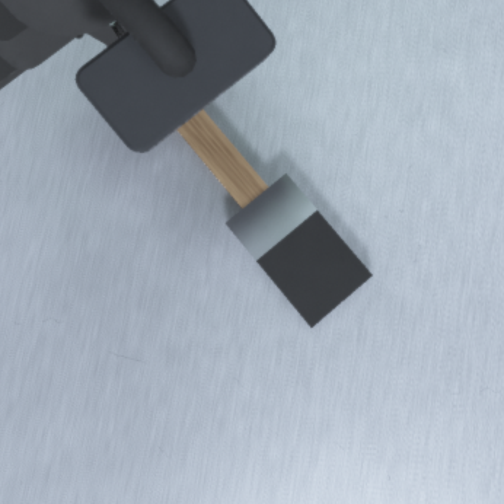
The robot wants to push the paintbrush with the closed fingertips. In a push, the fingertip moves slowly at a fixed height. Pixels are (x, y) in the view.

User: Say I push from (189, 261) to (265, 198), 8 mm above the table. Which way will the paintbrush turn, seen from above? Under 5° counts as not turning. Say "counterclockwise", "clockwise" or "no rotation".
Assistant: no rotation
